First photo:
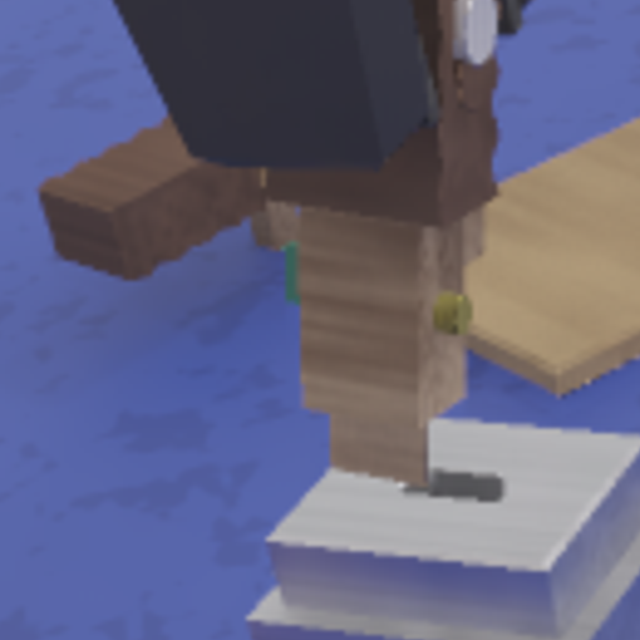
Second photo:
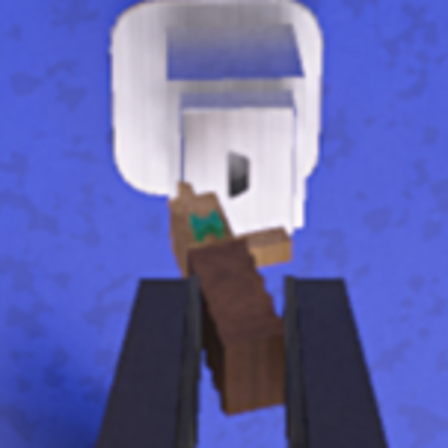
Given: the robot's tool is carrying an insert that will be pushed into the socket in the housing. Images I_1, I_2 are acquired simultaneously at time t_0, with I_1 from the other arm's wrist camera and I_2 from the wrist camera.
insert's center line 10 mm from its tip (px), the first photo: [383, 330]
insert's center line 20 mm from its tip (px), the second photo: [220, 286]
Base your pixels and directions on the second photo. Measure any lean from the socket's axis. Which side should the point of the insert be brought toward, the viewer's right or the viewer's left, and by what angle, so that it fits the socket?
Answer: The viewer's right, 12°
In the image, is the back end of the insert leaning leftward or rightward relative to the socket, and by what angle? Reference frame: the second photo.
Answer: Rightward, 12°
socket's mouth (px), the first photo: [458, 484]
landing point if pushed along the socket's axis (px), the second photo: [183, 176]
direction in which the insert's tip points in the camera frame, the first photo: [-0.05, 0.89, 0.45]
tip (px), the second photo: [184, 197]
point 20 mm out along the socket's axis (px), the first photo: [397, 228]
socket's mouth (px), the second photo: [238, 175]
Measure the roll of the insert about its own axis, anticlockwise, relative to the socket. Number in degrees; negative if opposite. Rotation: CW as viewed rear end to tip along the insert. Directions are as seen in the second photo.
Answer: +2
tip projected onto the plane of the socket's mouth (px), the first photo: [404, 548]
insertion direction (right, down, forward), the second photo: [-0.06, -0.39, 0.92]
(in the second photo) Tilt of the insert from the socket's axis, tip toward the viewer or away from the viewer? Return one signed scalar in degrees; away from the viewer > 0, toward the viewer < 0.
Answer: -7
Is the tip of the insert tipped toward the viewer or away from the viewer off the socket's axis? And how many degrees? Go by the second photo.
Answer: 7 deg toward
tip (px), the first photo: [385, 472]
